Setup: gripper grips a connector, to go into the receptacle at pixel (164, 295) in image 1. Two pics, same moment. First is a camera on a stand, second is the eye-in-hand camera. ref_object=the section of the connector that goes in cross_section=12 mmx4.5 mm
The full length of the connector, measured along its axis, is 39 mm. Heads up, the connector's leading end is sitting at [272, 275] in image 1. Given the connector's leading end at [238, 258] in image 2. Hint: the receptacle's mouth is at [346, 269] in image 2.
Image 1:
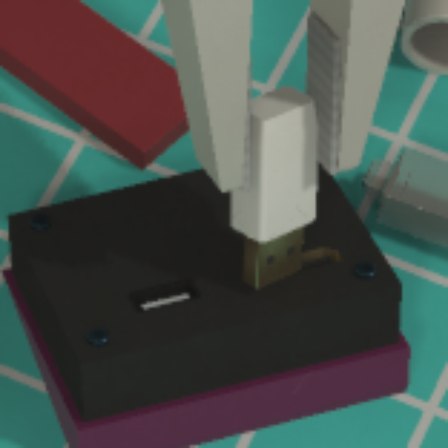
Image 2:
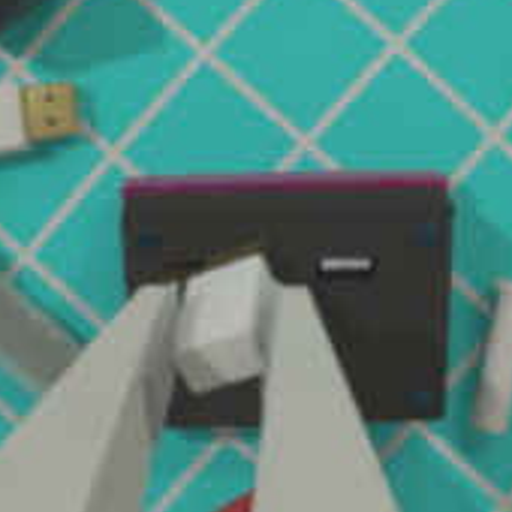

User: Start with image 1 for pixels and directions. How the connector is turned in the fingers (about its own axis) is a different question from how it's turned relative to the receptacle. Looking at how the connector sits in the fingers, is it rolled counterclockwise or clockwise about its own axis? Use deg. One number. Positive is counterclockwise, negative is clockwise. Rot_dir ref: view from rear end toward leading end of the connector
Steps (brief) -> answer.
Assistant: Across its leading end, its midline runs from [249, 286] to [294, 265]
Square in the fingers, that would run from [244, 281] to [300, 270]
So it's rolled about 21° counterclockwise
=> +21

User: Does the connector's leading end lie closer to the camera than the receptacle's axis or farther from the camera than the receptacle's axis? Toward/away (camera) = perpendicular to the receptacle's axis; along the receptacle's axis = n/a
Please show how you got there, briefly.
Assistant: Image 1: leading end at [272, 275], receptacle at [164, 295]
Image 2: leading end at [238, 258], receptacle at [346, 269]
Let g be the gap along the axis, d the offset away from image 1's camera, and s the offset to the right in image 1
s ≈ 21.4 mm
In image 1 it looks 3.5 mm out along the axis: 0.74 g + 0.67 d - 0.02 s = 3.5
In image 2 it looks -20.0 mm across the axis (right is positive): -0.59 d - 0.81 s = -20.0
Solving: g = 1.2 mm, d = 4.5 mm
=> Farther

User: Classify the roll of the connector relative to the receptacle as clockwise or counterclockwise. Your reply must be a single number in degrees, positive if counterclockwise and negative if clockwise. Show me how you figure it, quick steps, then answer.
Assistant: Across its leading end, its midline runs from [249, 286] to [294, 265]
Matched to the receptacle, that would run from [244, 281] to [300, 270]
So it's rolled about 21° counterclockwise
=> +21

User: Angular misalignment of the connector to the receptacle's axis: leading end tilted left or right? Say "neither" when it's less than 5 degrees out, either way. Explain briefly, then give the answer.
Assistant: Leading end at [272, 275]
30 mm back along its center line: [275, 143]
If it were straight, that would be at [273, 159]
The difference has a component of 1.8 px right
At about 5.22 px/mm, that's 1.8 / 5.22 = 0.3 mm
Its rear end leans asin(0.3 / 30) = 1° that way, so its leading end points left
=> neither

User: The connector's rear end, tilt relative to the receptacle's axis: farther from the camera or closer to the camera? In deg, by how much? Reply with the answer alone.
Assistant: 11 degrees farther

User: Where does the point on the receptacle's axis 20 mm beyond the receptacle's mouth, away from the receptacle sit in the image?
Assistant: [162, 219]

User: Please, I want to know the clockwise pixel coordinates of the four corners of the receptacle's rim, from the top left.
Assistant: [131, 295], [189, 281], [197, 295], [139, 310]

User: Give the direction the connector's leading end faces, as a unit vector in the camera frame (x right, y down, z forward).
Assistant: [0.05, 0.86, 0.51]

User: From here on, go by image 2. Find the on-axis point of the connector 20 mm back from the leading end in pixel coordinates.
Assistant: [229, 307]

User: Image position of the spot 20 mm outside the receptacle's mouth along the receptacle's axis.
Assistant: [355, 301]

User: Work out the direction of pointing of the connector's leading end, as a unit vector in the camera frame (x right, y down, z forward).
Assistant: [0.00, -0.51, 0.86]

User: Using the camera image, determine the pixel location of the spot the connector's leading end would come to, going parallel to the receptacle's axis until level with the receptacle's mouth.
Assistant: [238, 256]

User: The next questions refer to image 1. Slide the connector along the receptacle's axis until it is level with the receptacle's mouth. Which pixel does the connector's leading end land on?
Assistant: [272, 280]

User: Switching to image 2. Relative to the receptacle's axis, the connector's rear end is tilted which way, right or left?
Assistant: Left

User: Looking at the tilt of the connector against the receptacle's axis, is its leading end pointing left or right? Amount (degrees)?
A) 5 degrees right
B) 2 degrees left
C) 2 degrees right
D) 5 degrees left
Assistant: A

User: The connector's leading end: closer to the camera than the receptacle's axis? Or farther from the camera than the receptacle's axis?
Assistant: Closer

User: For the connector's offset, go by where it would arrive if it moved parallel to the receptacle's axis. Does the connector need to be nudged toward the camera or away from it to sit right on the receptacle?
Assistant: Away from it
